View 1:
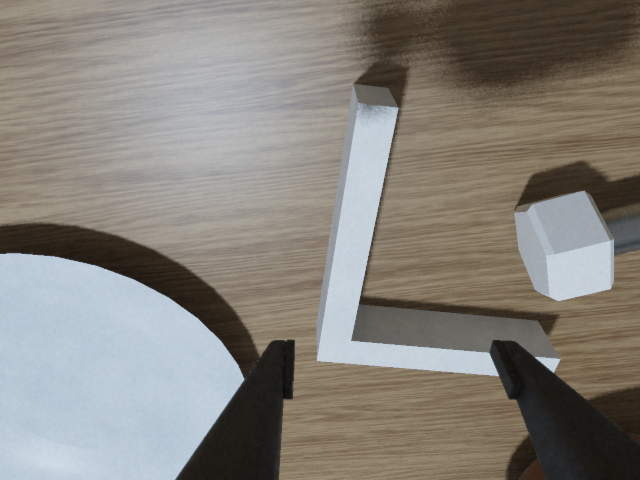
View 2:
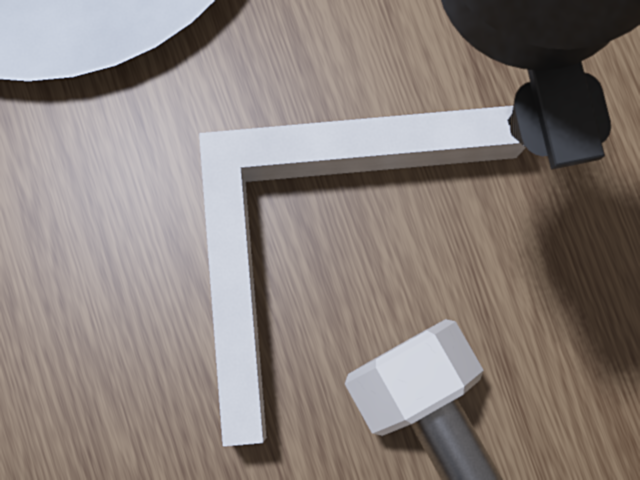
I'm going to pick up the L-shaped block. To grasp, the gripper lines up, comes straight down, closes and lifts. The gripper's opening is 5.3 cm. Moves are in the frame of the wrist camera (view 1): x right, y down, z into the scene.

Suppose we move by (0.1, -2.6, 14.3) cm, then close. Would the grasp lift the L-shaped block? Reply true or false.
true
